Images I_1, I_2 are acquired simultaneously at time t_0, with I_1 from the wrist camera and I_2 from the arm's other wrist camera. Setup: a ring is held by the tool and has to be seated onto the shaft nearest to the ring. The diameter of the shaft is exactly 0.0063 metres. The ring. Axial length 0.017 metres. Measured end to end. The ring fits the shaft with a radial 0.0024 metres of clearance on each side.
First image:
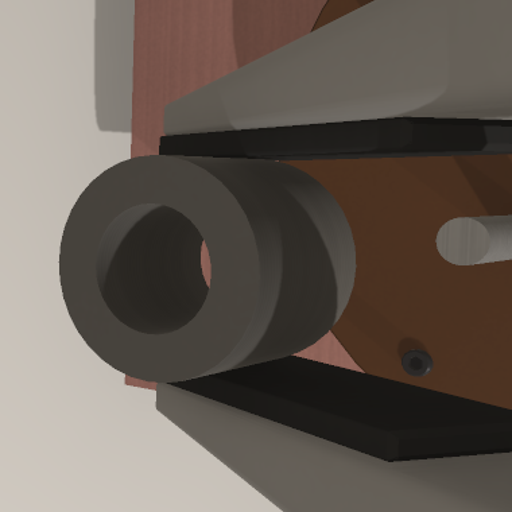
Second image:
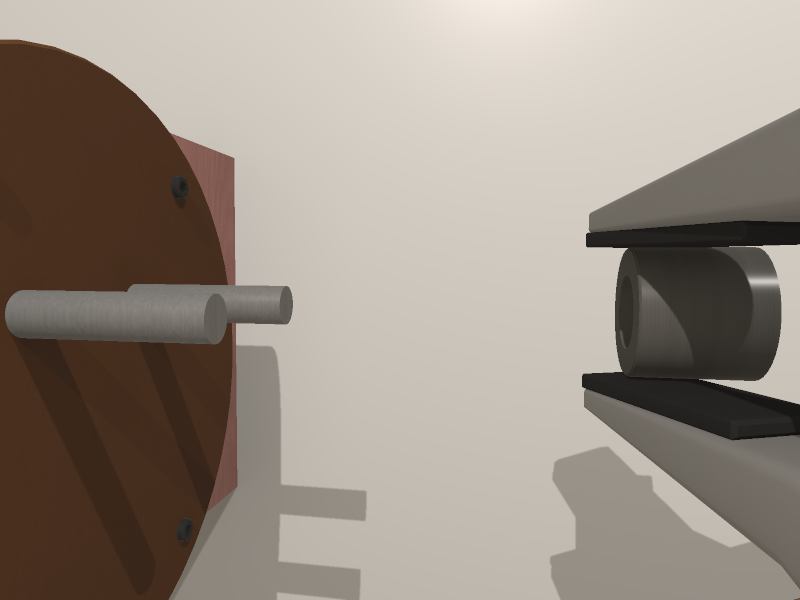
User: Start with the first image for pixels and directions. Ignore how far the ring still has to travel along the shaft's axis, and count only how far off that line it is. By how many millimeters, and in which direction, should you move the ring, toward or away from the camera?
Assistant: 0.7 mm toward the camera
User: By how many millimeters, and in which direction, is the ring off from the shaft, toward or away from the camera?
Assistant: 0.7 mm away from the camera
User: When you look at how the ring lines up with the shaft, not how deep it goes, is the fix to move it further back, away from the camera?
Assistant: No
